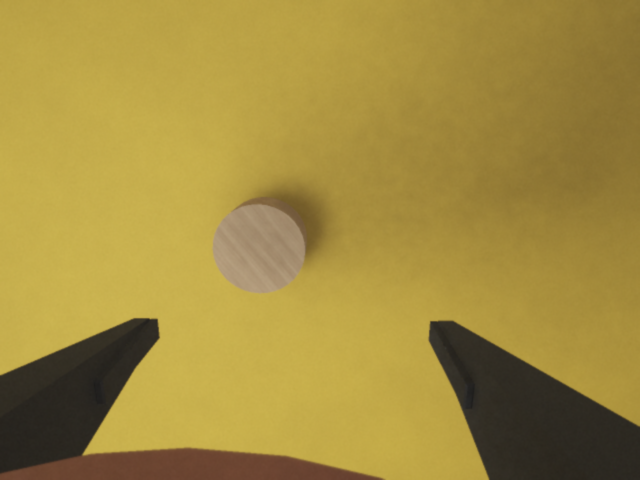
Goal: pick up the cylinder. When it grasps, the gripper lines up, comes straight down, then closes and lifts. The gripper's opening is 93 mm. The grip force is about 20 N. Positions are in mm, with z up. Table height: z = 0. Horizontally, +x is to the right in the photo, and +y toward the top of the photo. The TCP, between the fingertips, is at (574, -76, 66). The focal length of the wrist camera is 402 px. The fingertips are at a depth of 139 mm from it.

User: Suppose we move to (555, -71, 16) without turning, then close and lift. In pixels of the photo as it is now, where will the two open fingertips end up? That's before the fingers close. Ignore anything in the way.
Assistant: (159, 267) and (361, 269)

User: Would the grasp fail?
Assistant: No
